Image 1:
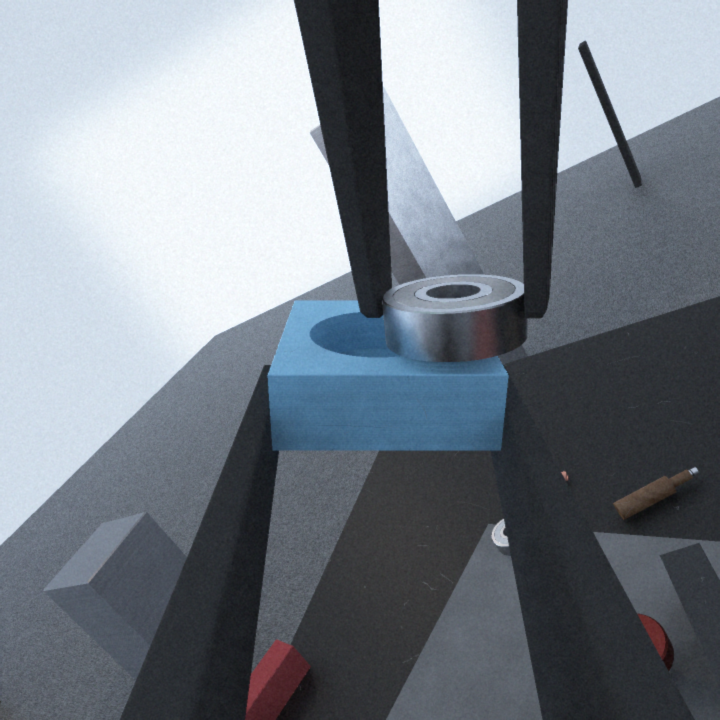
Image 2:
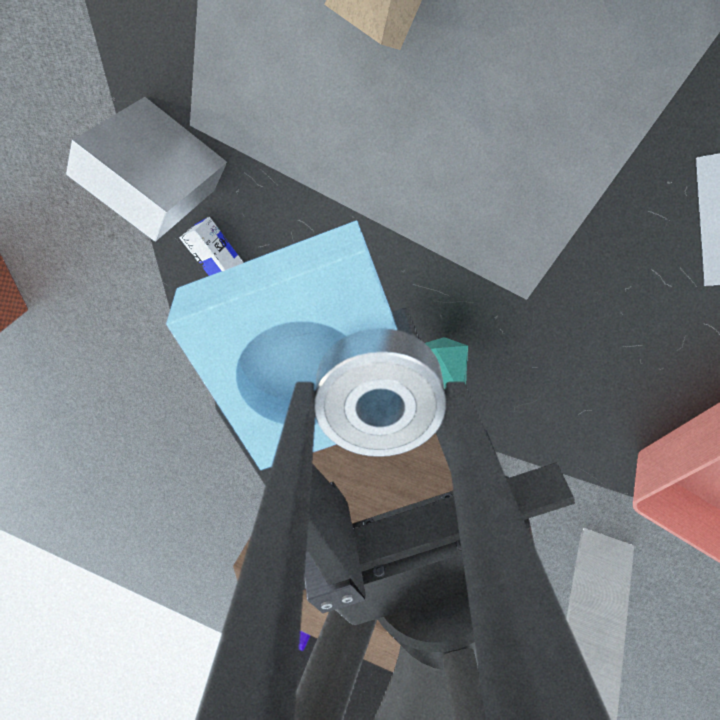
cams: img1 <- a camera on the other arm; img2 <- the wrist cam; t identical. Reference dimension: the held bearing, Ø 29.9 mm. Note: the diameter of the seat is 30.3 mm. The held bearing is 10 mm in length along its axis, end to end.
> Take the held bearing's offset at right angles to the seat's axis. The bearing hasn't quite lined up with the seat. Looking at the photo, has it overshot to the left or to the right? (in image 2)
It has overshot to the right.
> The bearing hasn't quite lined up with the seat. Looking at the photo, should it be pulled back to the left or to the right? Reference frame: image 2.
It should be pulled back to the left.
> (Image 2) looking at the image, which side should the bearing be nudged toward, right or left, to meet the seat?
left
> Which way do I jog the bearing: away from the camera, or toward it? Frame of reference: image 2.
toward
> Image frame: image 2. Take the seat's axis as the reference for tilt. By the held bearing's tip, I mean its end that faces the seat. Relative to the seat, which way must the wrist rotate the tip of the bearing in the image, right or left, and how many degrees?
Left, 6.2 degrees
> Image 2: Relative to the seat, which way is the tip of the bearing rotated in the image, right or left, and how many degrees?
Right, 6.2 degrees
